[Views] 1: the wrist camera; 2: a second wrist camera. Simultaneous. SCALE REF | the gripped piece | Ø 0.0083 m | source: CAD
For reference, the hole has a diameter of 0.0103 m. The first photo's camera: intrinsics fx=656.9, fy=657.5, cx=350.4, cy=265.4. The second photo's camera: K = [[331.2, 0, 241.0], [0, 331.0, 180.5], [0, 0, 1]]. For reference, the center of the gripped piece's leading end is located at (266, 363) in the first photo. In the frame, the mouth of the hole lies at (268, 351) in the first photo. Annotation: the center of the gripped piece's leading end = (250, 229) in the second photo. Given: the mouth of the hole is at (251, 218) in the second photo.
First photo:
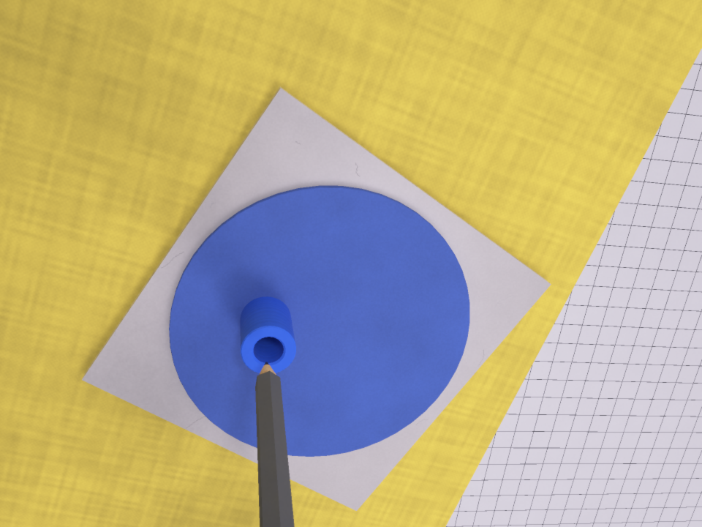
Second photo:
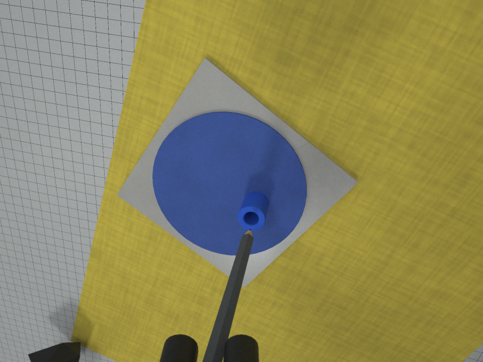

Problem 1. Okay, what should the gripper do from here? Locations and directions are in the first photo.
Move the gripped piece 1.0 mm to the right and 1.6 mm away from the viewer. Then slide it straight in.
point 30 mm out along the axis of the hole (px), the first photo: (273, 400)
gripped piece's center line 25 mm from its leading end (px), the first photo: (269, 408)
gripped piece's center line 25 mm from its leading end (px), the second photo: (243, 252)
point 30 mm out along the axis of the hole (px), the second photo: (243, 244)
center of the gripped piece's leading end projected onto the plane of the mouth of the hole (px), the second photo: (252, 221)
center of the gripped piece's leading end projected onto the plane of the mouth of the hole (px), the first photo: (265, 347)

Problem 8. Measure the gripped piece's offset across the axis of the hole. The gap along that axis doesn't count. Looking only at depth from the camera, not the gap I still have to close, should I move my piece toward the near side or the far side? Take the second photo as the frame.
Toward the near side.

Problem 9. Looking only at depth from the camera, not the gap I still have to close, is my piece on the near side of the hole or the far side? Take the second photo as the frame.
It's on the far side.
